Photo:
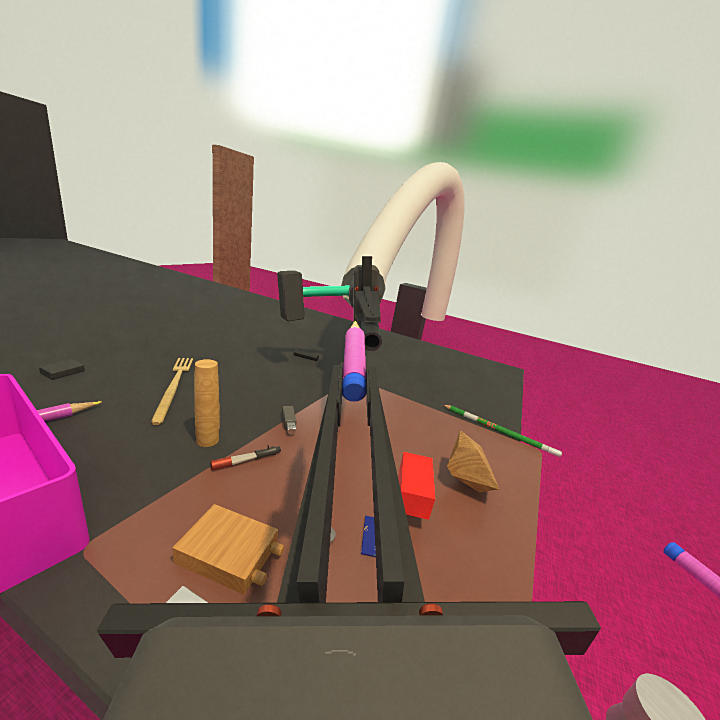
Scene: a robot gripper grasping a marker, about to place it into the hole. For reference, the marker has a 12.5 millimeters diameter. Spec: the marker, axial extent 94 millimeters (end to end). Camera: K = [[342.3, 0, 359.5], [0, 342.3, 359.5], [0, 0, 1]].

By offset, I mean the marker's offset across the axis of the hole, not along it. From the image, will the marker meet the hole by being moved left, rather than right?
No

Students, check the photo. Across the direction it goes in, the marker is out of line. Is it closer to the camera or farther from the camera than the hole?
Closer

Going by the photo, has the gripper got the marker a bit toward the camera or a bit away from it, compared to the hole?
A bit toward the camera, 30.9 mm.
